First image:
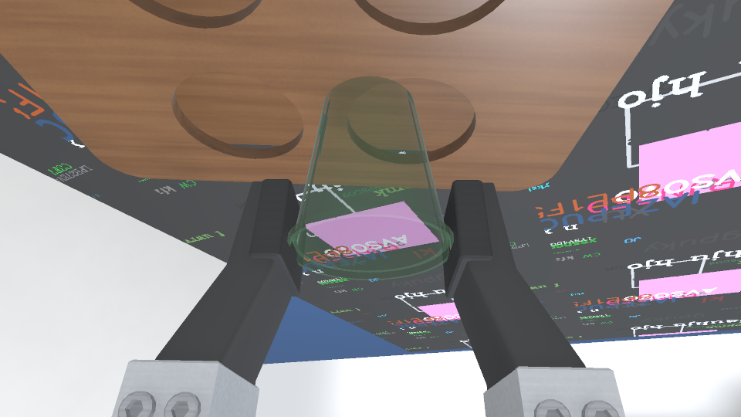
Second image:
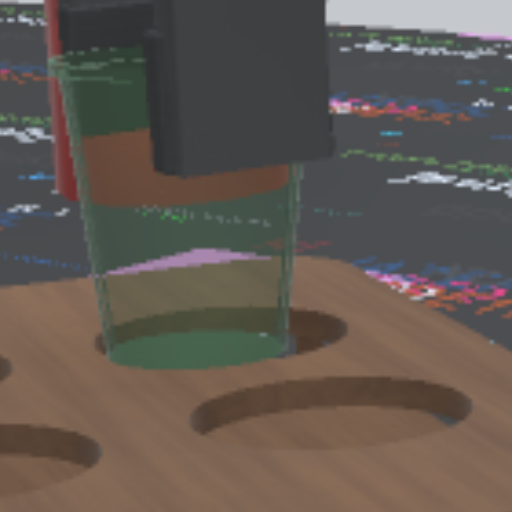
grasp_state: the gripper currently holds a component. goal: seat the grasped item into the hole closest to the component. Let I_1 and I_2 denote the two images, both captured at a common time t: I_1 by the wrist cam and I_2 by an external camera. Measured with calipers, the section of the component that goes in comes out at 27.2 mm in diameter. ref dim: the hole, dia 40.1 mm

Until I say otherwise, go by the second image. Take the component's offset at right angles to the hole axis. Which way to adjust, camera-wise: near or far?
Far.
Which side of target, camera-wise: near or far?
Near.
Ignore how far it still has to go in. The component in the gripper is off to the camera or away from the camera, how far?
To the camera, 14 mm.
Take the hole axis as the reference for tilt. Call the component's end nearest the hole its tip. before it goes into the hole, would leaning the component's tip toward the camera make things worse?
yes
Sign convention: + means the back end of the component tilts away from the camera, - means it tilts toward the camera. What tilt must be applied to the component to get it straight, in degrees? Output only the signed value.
-3
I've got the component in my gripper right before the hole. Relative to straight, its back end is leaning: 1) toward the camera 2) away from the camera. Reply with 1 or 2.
2
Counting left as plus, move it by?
-4 mm
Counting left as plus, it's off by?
4 mm
